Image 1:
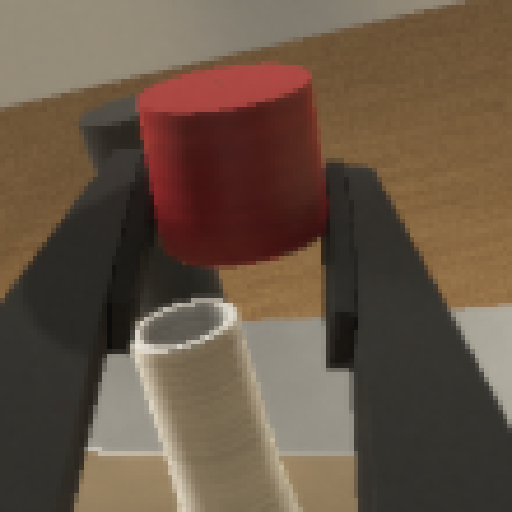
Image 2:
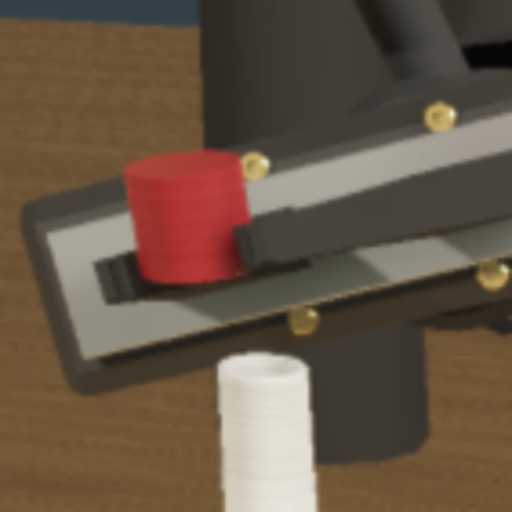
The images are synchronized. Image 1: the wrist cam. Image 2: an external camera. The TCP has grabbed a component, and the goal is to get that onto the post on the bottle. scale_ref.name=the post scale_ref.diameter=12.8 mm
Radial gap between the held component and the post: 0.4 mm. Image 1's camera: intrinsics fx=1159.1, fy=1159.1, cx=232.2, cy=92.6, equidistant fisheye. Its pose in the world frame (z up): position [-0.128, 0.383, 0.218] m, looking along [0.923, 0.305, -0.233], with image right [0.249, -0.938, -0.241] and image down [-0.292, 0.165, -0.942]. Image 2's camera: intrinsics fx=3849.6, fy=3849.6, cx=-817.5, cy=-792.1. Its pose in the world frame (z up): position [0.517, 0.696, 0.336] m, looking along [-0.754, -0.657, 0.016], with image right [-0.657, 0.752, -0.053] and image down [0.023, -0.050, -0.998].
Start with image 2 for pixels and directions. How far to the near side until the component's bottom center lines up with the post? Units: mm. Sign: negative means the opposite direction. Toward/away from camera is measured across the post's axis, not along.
9.4

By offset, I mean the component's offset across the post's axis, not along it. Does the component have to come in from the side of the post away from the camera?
Yes

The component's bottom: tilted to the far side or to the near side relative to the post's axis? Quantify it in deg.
near side, 2°

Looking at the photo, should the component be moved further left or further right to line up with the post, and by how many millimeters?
Further right, 8.4 mm

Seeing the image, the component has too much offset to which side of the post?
The left

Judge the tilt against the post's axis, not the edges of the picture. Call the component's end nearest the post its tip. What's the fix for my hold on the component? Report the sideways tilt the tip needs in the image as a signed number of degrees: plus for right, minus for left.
-6°

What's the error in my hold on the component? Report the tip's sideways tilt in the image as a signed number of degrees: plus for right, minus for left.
6°
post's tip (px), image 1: (182, 324)
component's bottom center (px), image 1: (245, 233)
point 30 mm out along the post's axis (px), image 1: (111, 74)
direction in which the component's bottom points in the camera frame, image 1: [0.14, 0.96, 0.25]
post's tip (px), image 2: (262, 366)
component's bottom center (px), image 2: (198, 269)
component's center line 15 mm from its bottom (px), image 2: (183, 169)
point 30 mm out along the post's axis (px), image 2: (250, 164)
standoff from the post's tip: 11.8 mm
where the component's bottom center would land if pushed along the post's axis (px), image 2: (203, 347)
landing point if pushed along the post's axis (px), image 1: (272, 333)
